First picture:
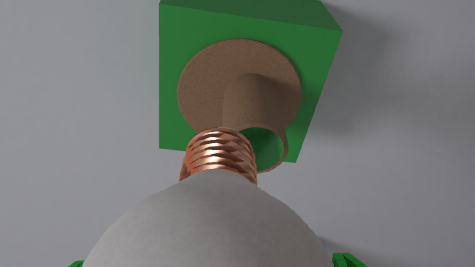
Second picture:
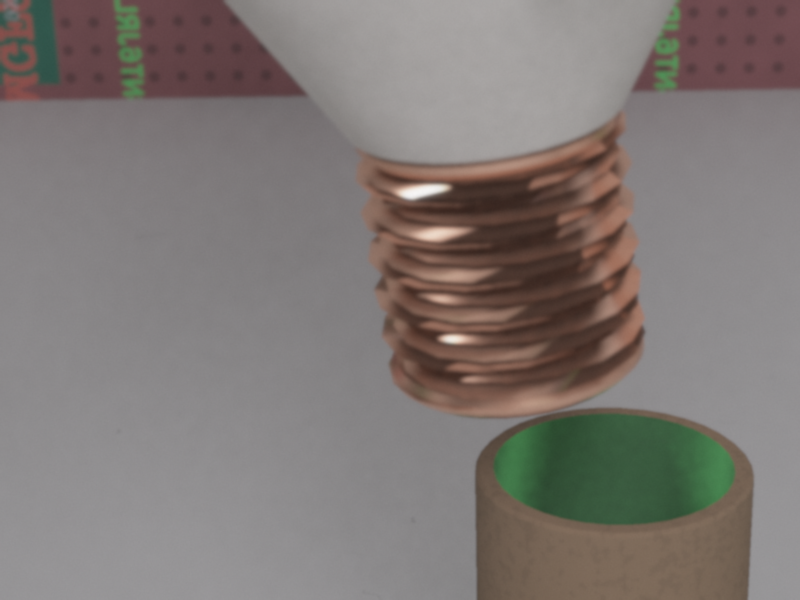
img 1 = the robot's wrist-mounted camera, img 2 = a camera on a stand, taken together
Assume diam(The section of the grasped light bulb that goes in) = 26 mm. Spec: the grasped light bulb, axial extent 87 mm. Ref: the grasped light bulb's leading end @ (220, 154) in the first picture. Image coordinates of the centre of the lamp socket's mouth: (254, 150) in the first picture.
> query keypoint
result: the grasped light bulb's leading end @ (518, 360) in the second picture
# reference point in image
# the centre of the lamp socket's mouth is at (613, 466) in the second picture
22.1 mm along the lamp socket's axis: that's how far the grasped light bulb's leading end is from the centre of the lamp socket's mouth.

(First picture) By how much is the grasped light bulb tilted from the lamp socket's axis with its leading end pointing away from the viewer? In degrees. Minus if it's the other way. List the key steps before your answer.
Leading end at (220, 154)
30 mm back along its center line: (216, 213)
If it were straight, that would be at (216, 222)
The difference has a component of 7.8 px toward the viewer
At about 2.12 px/mm, that's 7.8 / 2.12 = 3.7 mm
Its rear end leans asin(3.7 / 30) = 7° that way, so its leading end points away from the viewer
=> 7

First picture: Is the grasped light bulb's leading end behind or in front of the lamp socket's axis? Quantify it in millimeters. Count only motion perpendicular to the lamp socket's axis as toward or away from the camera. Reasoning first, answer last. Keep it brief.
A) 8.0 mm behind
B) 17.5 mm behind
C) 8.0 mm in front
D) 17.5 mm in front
The first picture: leading end at (220, 154), lamp socket at (254, 150)
The second picture: leading end at (518, 360), lamp socket at (613, 466)
Let g be the gap along the axis, d the offset away from the first picture's camera, and s the offset to the right in the first picture
s ≈ -14.2 mm
In the first picture it looks 0.6 mm out along the axis: 0.66 g + 0.75 d + 0.05 s = 0.6
In the second picture it looks -9.5 mm across the axis (right is positive): 0.9 d - 0.44 s = -9.5
Solving: g = 21.9 mm, d = -17.5 mm
=> D

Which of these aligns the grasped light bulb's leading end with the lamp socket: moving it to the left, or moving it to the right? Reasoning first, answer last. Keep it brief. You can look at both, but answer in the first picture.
Leading end at (220, 154), lamp socket at (254, 150)
Gap along the axis ≈ 22.1 mm
Pushed straight in, it lands at (221, 120)
Its miss has a component of 32.1 px to the left
Scale that way ≈ 2.25 px/mm
Offset = 32.1 / 2.25 = 14.3 mm
=> right

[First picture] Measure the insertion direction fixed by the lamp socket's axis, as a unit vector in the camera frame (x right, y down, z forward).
[-0.01, -0.62, 0.79]

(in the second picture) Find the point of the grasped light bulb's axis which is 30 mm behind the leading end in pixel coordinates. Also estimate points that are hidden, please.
(479, 70)

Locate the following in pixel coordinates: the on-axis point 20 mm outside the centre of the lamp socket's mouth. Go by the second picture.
(616, 301)

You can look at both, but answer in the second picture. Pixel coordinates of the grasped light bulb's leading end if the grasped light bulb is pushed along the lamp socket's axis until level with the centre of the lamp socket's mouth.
(518, 555)

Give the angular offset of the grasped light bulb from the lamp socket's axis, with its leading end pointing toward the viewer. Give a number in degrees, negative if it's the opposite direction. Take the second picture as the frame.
-3
